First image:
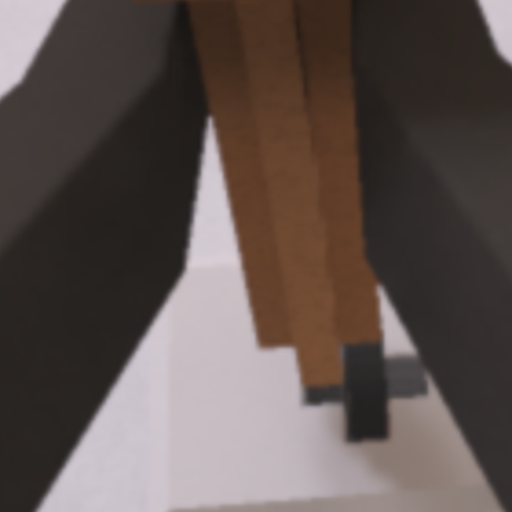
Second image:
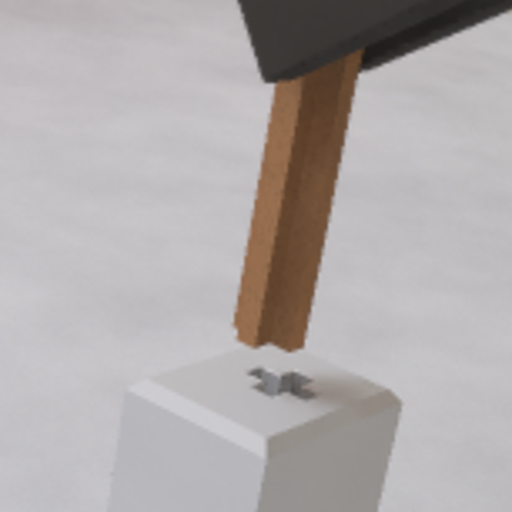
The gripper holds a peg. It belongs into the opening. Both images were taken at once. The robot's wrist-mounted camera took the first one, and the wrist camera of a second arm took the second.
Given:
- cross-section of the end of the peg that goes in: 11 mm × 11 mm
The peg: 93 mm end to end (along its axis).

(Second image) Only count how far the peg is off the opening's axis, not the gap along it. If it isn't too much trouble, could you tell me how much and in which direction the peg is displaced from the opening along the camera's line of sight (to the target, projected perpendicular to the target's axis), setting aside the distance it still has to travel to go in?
1.9 mm toward the camera
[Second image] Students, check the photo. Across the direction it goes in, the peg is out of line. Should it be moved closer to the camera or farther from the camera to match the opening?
Farther
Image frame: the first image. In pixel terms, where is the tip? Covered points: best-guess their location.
(319, 326)
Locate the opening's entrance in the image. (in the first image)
(364, 379)
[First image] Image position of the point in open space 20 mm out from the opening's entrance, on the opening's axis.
(354, 283)
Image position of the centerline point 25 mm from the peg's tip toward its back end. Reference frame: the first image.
(300, 193)
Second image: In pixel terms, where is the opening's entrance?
(283, 383)
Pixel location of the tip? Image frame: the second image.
(267, 337)
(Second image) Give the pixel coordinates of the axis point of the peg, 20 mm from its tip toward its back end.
(291, 211)
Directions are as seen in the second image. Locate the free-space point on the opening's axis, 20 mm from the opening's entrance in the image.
(307, 261)
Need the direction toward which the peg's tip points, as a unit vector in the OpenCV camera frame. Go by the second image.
[-0.18, 0.88, 0.45]
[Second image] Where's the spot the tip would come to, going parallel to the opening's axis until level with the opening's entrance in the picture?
(259, 383)
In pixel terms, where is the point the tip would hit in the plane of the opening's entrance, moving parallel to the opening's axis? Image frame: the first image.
(324, 361)
